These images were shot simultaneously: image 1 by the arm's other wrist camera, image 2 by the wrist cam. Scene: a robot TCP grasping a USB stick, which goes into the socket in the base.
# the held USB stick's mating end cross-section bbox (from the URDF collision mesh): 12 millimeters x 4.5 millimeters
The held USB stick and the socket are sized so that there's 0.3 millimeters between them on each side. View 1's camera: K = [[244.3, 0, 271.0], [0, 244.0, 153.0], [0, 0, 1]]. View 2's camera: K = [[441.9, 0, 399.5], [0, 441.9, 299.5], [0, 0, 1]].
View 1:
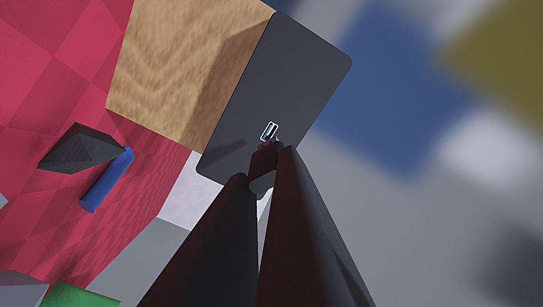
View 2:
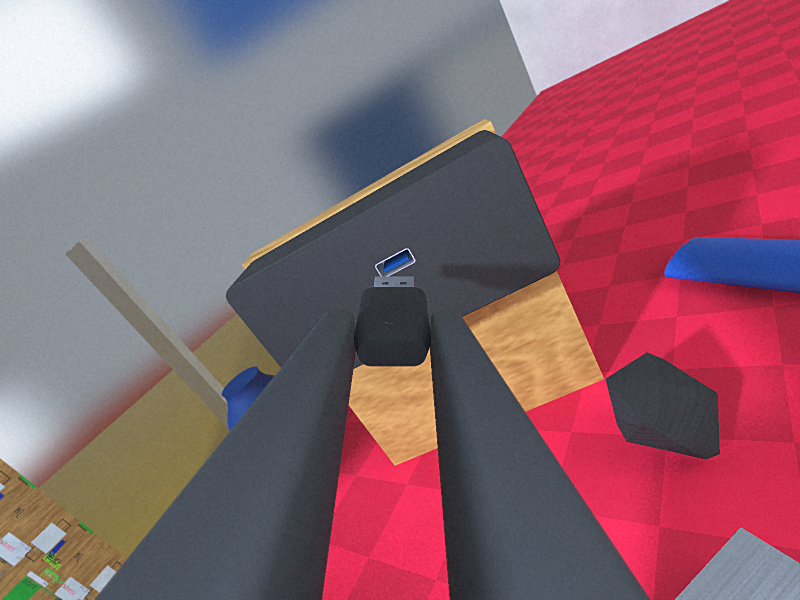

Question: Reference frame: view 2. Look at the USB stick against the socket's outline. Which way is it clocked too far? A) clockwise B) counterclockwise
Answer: A

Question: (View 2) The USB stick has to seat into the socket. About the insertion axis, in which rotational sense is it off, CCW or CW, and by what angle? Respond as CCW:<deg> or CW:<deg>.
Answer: CW:29.2
